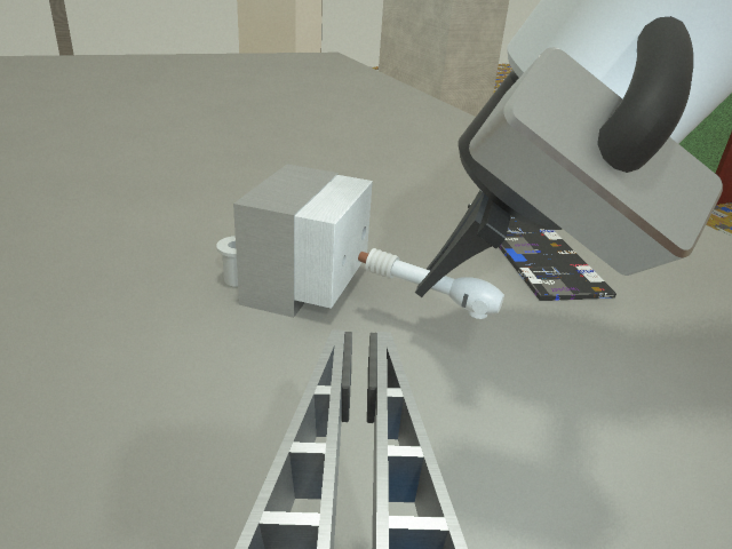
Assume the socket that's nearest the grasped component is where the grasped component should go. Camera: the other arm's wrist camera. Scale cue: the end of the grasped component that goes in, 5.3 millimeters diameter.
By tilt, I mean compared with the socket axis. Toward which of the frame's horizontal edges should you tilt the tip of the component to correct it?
Toward the bottom edge
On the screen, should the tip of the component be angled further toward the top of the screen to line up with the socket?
No
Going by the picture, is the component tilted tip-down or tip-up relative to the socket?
tip-up
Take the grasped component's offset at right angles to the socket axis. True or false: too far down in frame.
False
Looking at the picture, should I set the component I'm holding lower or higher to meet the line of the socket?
lower
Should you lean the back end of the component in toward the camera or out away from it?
away
